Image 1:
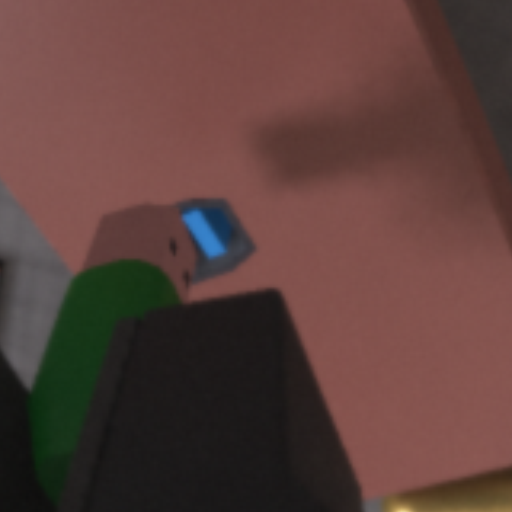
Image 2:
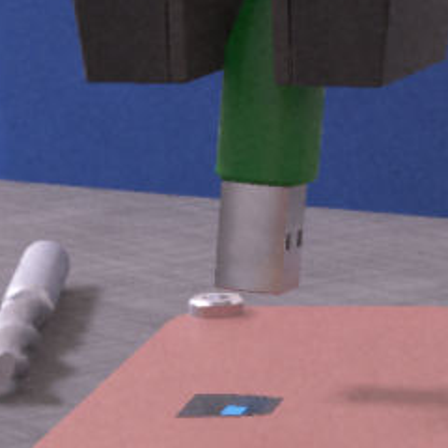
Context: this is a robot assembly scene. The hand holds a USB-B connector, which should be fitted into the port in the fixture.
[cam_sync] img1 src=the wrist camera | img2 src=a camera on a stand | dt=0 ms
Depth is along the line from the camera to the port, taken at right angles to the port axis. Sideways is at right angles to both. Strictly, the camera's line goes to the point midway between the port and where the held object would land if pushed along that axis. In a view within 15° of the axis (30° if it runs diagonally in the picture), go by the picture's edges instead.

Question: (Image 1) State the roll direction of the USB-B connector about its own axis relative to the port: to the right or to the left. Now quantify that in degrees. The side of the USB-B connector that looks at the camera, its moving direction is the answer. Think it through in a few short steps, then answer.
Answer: Across its tip, its midline runs from [118, 247] to [187, 229]
Matched to the port, that would run from [121, 252] to [185, 224]
So it's rolled about 10° to the right
So: right, 10°
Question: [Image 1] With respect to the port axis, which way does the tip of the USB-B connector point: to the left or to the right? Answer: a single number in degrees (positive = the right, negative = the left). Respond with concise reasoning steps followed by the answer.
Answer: Tip at [152, 238]
10 mm back along its center line: [135, 299]
If it were straight, that would be at [129, 307]
The difference has a component of 4.0 px to the right
At about 11.27 px/mm, that's 4.0 / 11.27 = 0.4 mm
Its tail end leans asin(0.4 / 10) = 2° that way, so its tip points to the left
So: -2
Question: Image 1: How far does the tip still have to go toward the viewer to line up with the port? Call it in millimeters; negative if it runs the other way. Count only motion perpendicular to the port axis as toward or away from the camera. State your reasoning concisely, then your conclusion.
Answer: Image 1: tip at [152, 238], port at [202, 238]
Image 2: tip at [258, 287], port at [231, 405]
Let g be the gap along the axis, d the offset away from image 1's camera, and s the offset to the right in image 1
s ≈ -5.0 mm
In image 1 it looks 1.3 mm out along the axis: 0.63 g + 0.78 d + 0.03 s = 1.3
In image 2 it looks 12.8 mm out along the axis: 0.97 g - 0.12 d - 0.19 s = 12.8
Solving: g = 11.3 mm, d = -7.3 mm
So: -7.3
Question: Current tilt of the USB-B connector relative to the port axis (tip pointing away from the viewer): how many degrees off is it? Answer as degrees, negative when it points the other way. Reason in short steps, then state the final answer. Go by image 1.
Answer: If it were straight, the USB-B connector would be seen about 40° from end-on
It's seen about 34° from end-on
Its tail end leans 40 - 34 = 6° toward the viewer, so its tip points away from the viewer
So: 6
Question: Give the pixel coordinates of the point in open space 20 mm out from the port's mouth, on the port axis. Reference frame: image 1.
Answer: [167, 367]
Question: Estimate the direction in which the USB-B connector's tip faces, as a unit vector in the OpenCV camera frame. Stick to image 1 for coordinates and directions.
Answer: [-0.08, -0.66, 0.75]
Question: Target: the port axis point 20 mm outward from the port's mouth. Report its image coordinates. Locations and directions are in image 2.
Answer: [224, 222]
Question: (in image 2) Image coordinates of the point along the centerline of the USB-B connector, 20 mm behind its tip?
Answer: [272, 105]
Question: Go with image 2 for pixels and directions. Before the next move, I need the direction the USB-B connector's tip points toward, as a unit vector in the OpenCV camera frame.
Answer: [-0.07, 0.98, 0.16]
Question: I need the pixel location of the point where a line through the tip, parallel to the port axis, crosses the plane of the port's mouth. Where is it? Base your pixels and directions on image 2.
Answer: [262, 388]
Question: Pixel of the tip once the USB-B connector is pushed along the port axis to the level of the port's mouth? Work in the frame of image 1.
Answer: [175, 173]
